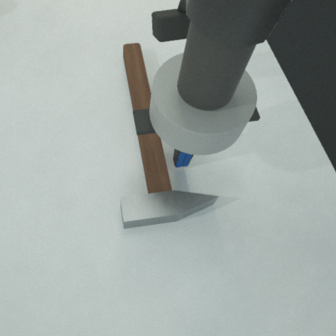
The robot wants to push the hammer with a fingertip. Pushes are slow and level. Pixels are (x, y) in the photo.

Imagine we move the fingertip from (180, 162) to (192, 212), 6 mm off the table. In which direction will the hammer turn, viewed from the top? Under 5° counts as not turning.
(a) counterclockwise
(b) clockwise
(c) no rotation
b
